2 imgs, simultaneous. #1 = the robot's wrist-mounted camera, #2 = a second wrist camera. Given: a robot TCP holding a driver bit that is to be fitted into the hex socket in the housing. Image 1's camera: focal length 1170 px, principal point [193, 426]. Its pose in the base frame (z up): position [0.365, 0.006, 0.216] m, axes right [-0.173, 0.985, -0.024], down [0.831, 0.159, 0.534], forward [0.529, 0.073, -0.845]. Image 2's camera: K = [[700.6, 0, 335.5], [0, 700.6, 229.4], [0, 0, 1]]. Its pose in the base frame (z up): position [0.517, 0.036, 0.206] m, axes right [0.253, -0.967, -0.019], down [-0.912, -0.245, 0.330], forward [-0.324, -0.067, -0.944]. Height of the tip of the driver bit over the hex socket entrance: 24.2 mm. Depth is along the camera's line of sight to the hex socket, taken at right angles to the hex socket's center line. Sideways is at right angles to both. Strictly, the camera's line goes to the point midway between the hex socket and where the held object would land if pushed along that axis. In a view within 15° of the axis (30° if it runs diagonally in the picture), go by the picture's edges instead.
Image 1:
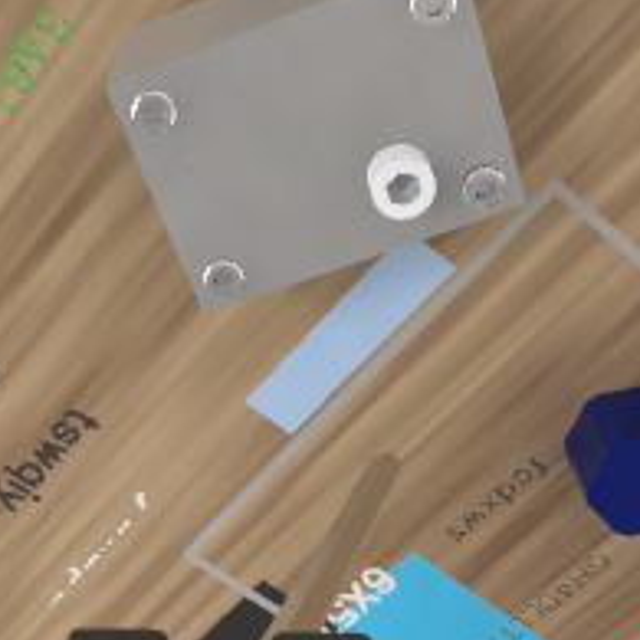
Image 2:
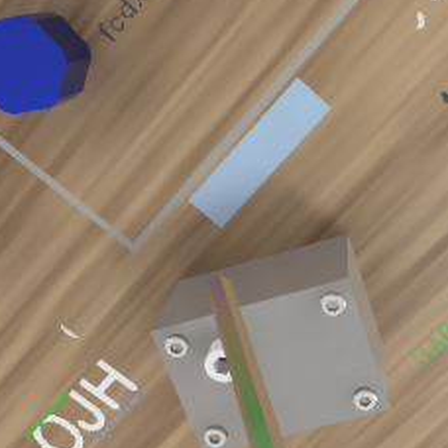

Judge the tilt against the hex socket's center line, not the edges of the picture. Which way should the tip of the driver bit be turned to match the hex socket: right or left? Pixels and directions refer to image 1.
Left
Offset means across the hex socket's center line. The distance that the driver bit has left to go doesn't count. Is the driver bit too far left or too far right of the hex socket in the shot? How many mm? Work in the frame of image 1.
Left, 12 mm
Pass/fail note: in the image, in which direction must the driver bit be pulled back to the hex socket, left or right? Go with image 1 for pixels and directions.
Right
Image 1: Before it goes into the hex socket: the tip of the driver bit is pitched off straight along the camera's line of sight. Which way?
Away from the lens
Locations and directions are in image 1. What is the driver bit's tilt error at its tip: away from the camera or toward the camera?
The tip is off by 16° away from the camera.
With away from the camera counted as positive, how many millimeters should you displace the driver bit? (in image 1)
-31 mm
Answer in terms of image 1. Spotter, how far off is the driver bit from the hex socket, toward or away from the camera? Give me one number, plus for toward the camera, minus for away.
-31 mm
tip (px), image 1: [387, 467]
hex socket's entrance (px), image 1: [403, 189]
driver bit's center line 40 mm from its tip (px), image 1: [312, 599]
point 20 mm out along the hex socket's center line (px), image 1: [423, 244]
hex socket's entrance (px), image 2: [223, 365]
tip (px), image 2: [218, 285]
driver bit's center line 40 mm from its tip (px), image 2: [261, 426]
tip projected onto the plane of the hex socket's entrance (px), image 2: [236, 243]
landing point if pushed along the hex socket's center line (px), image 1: [370, 383]
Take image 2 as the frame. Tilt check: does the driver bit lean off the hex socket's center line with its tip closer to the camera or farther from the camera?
closer
